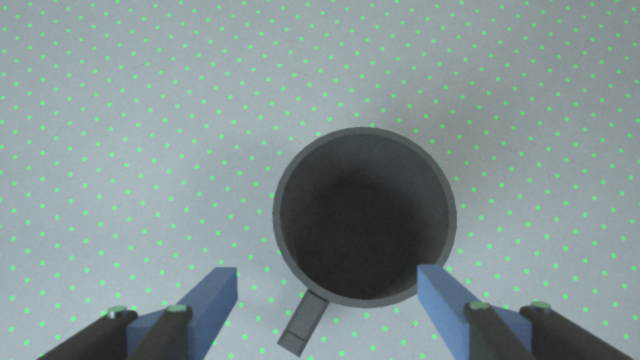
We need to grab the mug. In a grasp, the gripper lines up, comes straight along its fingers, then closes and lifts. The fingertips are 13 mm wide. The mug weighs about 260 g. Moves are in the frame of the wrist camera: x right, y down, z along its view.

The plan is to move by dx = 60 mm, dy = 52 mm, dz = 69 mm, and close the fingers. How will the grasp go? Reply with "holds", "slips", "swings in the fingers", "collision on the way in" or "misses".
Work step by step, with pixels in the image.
Open fingertips: (378, 353) and (504, 352)
Their height above the table: 54 mm
Way in: clear.
Between the pads: nothing. They close 20 mm to the side of it.
Answer: misses

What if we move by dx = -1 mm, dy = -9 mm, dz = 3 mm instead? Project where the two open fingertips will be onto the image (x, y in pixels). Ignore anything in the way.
(235, 256) and (411, 254)

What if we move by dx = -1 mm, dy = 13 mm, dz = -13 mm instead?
(227, 330) and (422, 328)

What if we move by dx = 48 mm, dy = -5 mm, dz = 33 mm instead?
(361, 254) and (511, 252)

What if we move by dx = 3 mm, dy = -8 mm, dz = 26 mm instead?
(256, 251) and (411, 249)

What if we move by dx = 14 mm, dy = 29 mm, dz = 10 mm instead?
(277, 351) and (446, 349)

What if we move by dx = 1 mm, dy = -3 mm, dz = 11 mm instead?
(246, 268) and (414, 267)

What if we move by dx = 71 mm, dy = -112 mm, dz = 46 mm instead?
(408, 20) and (548, 17)

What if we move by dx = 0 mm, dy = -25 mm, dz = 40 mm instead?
(253, 208) and (397, 206)
